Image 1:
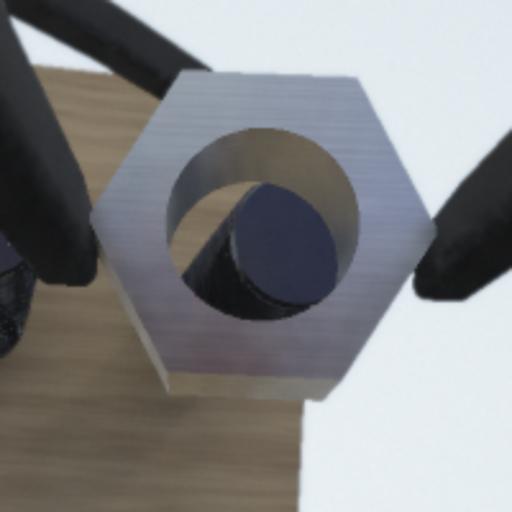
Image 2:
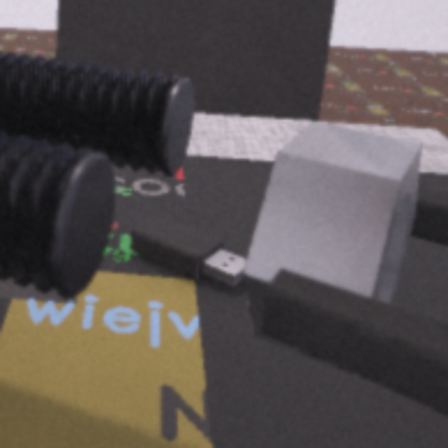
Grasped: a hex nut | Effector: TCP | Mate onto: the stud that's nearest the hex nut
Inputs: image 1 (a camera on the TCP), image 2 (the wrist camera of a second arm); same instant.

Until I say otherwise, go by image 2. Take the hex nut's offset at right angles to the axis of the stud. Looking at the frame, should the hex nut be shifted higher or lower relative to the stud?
Higher

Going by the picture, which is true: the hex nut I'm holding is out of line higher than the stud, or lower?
lower

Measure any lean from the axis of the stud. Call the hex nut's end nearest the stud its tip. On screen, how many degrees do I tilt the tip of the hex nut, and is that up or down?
4°, down

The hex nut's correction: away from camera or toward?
Away from the camera.

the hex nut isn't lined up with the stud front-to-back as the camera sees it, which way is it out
forward, toward the camera

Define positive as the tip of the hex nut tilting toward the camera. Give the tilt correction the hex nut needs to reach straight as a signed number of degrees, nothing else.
10

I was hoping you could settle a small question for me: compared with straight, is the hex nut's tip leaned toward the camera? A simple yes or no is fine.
No
